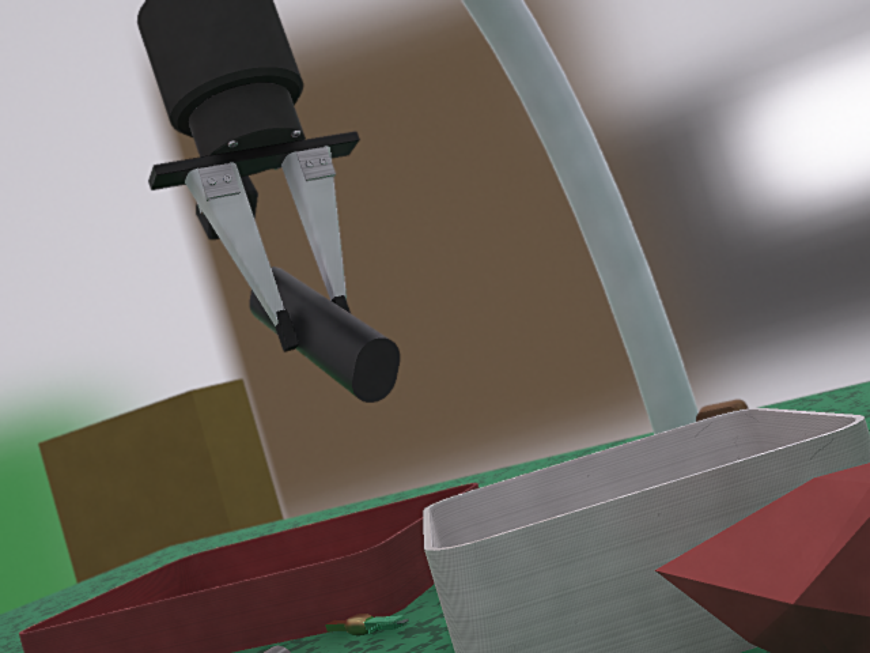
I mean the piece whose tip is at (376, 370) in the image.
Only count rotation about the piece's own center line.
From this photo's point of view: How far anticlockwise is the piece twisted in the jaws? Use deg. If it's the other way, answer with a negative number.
-17
